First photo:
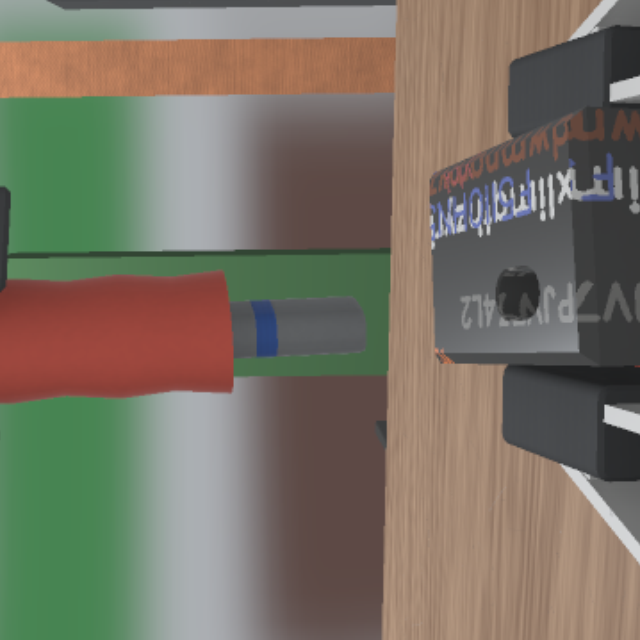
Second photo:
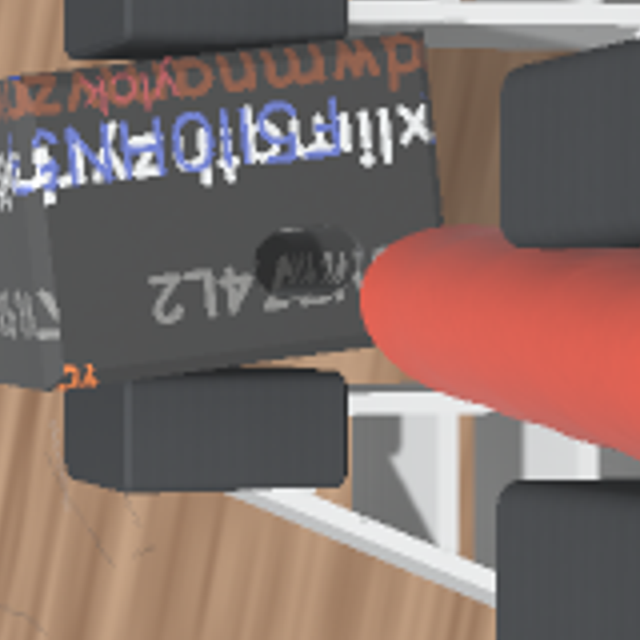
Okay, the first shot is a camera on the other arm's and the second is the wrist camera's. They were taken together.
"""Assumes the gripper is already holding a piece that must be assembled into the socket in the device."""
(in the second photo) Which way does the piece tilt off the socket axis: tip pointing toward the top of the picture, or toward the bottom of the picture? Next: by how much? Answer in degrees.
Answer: 3° up
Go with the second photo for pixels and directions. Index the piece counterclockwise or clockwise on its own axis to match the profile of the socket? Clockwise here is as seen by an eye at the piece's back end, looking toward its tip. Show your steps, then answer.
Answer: Across its tip, its midline runs from (419, 333) to (436, 272)
Matched to the socket, that would run from (431, 334) to (425, 271)
So it's rolled about 21° clockwise
=> Counterclockwise
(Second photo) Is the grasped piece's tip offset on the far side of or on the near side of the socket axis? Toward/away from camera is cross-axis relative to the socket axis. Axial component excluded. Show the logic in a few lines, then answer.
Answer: The second photo: tip at (428, 303), socket at (308, 262)
The first photo: tip at (358, 323), socket at (516, 293)
Let g be the gap along the axis, d the offset away from the second photo's camera, and s the offset downward in the second photo
s ≈ 3.0 mm
In the second photo it looks 8.1 mm out along the axis: 0.38 g + 0.92 d - 0.02 s = 8.1
In the first photo it looks 15.0 mm out along the axis: 0.88 g - 0.48 d + 0.02 s = 15.0
Solving: g = 17.8 mm, d = 1.5 mm
=> Far side
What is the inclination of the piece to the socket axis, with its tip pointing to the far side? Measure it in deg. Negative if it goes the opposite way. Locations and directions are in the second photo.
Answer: 8
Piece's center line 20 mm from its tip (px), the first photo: (157, 332)
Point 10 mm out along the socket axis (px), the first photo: (426, 293)
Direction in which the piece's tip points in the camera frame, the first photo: [1.00, -0.04, 0.04]
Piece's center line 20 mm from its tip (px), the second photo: (530, 325)
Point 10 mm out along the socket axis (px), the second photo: (362, 260)
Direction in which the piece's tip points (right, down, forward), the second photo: [-0.03, -0.10, 0.99]
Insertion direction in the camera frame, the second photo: [-0.17, -0.04, 0.99]
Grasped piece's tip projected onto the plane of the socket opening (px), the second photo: (325, 301)
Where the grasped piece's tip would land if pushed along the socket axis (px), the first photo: (523, 324)
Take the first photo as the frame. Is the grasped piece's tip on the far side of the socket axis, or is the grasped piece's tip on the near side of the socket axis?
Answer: Near side
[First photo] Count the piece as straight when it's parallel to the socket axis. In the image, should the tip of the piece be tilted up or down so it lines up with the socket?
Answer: down
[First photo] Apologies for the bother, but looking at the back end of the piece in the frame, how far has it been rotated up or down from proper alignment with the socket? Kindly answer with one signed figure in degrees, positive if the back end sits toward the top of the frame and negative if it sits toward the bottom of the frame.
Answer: -3°
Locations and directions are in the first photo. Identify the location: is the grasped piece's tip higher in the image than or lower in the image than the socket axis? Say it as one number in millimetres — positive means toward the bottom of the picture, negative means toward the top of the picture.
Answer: 3.1
